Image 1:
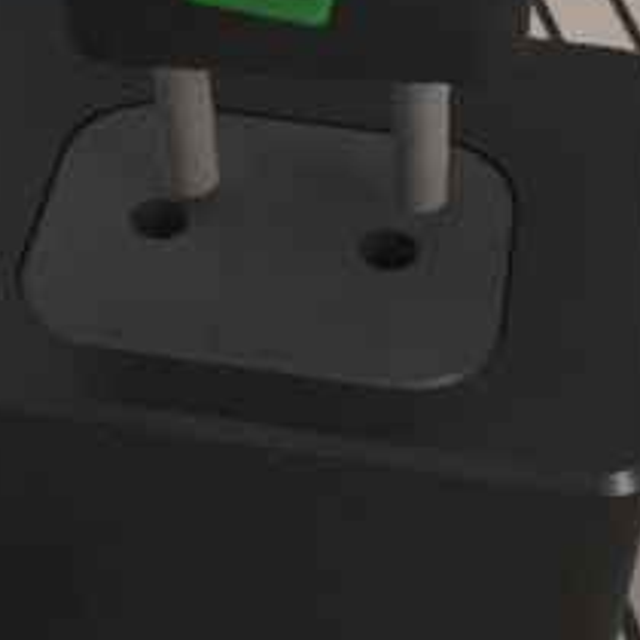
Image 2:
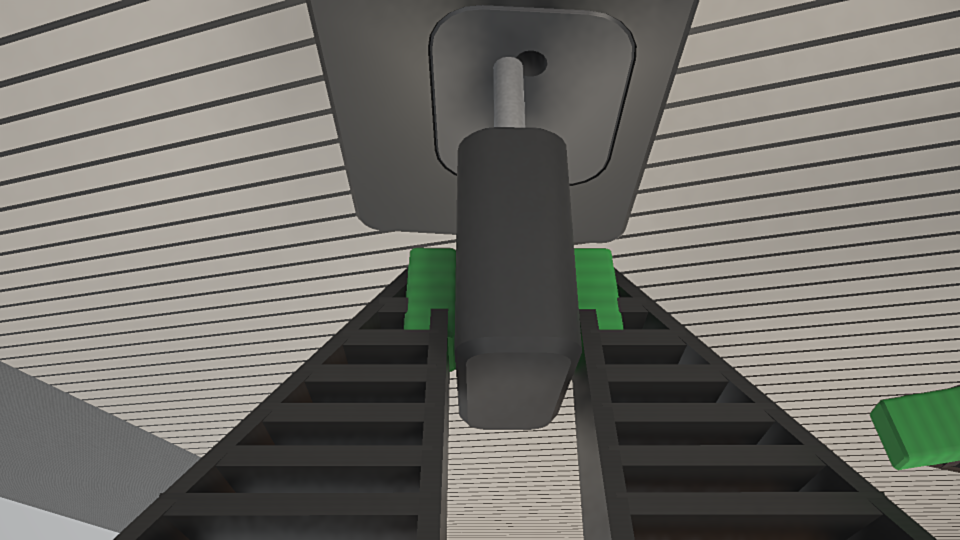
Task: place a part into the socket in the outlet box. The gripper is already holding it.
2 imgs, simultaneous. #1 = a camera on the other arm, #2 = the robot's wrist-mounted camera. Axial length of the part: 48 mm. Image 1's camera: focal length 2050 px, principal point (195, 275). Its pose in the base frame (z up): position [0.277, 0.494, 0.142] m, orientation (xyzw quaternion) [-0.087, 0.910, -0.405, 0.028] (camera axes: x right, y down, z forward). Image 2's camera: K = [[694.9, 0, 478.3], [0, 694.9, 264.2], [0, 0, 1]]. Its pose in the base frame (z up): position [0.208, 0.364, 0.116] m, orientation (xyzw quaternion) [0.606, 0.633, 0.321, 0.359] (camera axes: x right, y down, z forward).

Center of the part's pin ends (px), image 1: (304, 191)
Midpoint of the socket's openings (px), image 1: (273, 233)
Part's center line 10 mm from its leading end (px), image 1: (300, 98)
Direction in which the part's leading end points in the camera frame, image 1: [0.07, 0.70, 0.71]
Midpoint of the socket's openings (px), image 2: (526, 108)
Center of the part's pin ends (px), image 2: (505, 107)
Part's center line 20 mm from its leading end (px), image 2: (508, 212)
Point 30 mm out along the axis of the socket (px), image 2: (520, 261)
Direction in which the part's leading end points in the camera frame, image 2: [0.00, -0.88, 0.47]
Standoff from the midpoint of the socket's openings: 2 mm
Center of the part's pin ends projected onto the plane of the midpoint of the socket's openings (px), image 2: (505, 98)
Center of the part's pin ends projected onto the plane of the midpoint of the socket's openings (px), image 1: (303, 210)
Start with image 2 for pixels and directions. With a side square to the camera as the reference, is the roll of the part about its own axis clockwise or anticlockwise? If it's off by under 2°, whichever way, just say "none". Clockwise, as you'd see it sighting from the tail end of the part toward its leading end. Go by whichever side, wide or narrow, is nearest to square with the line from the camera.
Clockwise
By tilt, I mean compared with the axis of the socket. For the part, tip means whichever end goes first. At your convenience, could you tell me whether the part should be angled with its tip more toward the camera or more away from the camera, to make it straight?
Away
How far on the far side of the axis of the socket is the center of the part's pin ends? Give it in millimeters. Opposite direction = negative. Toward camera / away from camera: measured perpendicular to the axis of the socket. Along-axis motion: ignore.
-2
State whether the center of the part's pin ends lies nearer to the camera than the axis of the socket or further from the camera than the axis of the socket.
Nearer
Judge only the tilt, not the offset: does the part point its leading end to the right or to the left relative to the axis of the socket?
Left
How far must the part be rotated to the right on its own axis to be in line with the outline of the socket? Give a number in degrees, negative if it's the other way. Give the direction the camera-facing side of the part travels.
0
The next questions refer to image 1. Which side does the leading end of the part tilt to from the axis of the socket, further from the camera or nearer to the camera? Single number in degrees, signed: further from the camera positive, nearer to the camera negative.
3
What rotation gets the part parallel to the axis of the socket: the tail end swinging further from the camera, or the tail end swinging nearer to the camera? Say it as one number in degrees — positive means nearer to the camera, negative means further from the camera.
-3
